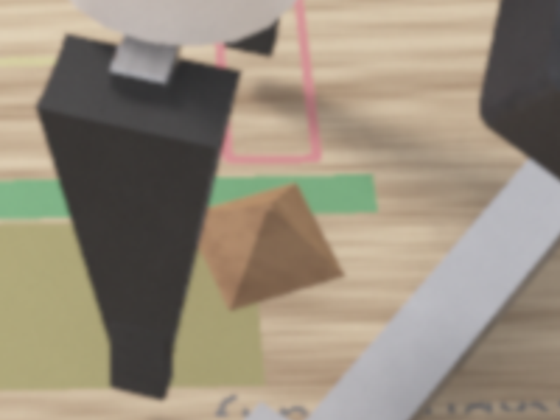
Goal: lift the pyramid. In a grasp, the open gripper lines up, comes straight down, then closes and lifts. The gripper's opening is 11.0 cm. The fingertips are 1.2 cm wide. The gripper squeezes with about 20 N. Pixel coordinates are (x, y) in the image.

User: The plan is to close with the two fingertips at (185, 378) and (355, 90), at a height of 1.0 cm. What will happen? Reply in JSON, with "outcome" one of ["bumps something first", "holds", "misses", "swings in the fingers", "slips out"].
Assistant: {"outcome": "slips out"}
